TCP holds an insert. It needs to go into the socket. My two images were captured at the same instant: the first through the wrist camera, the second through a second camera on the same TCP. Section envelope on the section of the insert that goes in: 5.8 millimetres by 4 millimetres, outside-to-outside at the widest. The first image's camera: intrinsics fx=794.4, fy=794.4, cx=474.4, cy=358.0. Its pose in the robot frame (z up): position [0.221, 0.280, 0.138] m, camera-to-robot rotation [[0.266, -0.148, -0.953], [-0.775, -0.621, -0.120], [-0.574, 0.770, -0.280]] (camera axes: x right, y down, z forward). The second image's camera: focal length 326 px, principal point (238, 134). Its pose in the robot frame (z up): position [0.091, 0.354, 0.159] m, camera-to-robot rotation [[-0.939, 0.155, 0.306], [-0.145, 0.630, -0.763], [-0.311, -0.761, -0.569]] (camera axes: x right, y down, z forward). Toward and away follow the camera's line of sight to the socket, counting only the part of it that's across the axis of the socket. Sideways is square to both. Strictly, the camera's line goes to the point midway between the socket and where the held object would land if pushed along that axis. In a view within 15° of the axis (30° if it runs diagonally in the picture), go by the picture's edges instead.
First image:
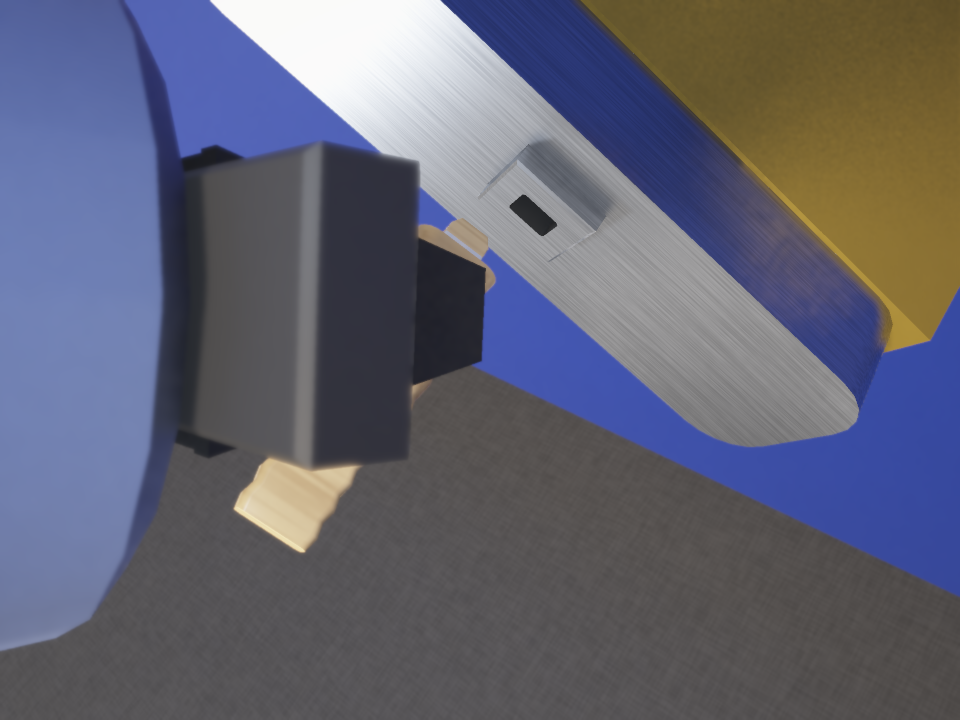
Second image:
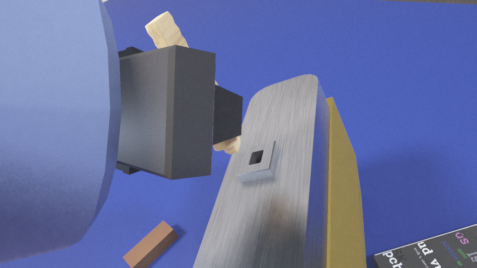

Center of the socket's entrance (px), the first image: (533, 215)
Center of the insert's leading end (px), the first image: (471, 231)
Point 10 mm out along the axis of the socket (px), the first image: (496, 265)
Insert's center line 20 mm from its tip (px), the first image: (390, 350)
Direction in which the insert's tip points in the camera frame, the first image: [0.48, -0.77, 0.41]
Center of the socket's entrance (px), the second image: (256, 157)
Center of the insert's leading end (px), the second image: (235, 149)
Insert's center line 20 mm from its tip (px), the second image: (204, 98)
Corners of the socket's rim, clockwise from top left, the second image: (252, 152), (263, 149), (260, 162), (248, 165)
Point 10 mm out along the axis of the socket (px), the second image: (243, 136)
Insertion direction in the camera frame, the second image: [0.46, 0.73, 0.50]
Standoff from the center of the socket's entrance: 0.0097 m
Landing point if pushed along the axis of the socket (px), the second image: (248, 170)
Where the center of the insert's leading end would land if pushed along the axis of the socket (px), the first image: (508, 183)
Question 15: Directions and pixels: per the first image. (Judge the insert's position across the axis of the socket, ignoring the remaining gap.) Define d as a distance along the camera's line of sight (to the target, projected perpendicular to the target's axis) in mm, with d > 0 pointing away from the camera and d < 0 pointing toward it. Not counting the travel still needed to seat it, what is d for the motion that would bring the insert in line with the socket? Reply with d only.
2.4
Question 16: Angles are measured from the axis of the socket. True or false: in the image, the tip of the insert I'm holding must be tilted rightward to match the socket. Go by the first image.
True
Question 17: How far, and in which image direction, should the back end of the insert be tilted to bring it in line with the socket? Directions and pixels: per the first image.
3° to the left
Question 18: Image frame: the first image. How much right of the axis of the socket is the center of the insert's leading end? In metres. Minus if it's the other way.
-0.0054
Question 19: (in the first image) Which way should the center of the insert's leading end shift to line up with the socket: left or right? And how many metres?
0.0054 m right
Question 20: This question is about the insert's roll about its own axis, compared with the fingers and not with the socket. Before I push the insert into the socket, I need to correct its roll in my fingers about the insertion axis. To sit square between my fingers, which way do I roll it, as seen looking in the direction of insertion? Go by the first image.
Clockwise
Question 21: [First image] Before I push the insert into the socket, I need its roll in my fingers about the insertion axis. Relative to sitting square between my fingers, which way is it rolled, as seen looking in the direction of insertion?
Counterclockwise
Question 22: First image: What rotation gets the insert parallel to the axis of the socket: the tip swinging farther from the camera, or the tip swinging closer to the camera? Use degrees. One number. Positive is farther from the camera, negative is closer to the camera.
1
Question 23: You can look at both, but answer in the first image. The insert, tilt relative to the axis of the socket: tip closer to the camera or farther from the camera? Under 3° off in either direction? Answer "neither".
neither
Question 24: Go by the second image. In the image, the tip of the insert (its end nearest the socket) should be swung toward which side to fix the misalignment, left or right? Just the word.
right
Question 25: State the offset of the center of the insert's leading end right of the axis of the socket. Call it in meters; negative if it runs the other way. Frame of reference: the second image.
-0.0044
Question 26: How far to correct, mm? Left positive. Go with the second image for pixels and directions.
-4.4 mm
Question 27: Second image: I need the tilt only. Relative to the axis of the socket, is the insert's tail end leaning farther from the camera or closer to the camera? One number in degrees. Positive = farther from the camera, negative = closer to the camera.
2
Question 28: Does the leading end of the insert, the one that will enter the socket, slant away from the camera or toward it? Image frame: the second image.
toward
